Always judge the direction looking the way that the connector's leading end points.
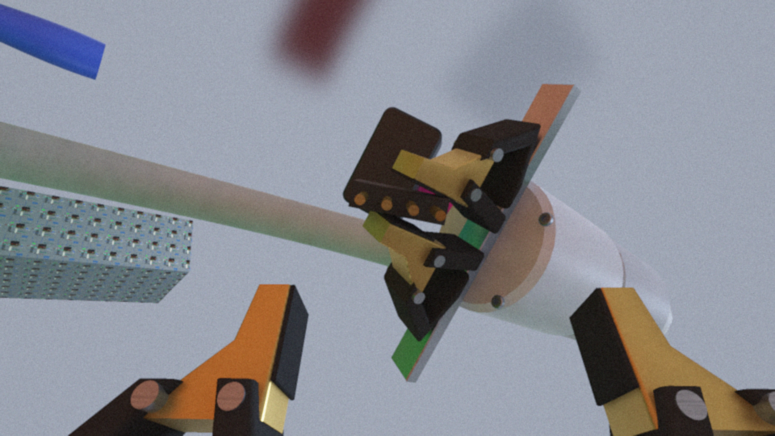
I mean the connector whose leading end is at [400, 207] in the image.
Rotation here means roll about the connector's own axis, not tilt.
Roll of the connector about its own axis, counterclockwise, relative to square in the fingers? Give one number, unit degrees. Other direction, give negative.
-16
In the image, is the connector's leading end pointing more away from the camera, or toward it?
Toward
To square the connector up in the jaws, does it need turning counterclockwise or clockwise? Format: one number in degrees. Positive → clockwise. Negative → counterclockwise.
-16
